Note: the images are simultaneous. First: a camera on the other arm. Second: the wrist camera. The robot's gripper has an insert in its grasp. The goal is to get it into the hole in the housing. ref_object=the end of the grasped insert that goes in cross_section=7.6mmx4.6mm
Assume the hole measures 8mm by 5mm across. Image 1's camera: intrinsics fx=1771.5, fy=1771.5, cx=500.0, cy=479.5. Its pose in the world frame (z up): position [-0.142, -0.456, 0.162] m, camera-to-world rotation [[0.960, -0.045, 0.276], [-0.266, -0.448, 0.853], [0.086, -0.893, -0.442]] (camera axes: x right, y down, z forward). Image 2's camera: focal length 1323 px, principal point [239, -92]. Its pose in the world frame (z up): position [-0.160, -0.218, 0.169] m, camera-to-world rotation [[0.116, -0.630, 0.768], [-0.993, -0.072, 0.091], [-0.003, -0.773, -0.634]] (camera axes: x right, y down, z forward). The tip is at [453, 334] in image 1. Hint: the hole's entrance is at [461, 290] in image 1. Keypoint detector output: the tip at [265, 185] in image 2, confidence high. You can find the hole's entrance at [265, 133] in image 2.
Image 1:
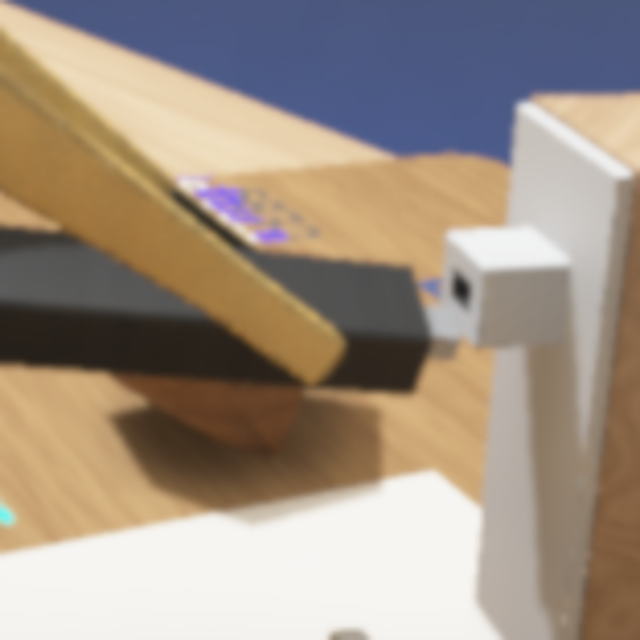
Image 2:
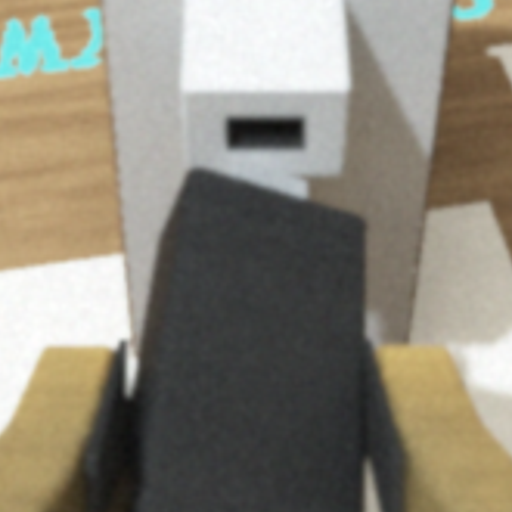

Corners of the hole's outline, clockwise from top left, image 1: [453, 265], [472, 284], [469, 315], [450, 296]
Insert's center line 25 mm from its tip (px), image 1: [295, 320]
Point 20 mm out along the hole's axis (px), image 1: [336, 297]
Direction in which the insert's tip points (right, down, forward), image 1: [0.93, 0.05, 0.36]
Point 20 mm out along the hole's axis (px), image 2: [268, 306]
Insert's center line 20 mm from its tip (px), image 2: [250, 341]
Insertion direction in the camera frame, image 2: [0.00, -0.63, 0.77]
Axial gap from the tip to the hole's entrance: 0.001 m
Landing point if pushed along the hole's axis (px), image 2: [265, 179]
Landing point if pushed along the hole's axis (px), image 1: [458, 333]
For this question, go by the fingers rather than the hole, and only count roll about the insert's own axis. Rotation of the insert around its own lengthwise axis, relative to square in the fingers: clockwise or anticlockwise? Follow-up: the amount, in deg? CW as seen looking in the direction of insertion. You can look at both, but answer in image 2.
19° clockwise
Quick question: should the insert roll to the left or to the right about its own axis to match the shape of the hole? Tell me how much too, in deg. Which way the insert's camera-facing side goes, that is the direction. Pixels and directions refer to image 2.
18° left
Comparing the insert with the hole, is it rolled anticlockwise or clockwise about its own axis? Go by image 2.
Clockwise
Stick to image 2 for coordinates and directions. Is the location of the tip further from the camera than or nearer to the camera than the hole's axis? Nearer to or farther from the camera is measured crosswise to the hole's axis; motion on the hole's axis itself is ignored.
Further
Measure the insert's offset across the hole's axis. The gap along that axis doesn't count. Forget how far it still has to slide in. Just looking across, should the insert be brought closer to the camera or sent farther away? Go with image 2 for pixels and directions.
closer
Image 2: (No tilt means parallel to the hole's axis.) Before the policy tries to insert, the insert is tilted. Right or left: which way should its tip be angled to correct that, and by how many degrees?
Left, 5 degrees
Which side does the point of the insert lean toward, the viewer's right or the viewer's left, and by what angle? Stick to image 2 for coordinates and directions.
The viewer's right, 5°
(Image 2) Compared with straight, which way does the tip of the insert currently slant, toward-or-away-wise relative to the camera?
Away from the camera
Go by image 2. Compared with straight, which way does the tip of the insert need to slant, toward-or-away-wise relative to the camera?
Toward the camera
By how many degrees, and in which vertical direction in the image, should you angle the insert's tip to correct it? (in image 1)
8° up
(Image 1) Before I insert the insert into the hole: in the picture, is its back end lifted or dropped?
Lifted
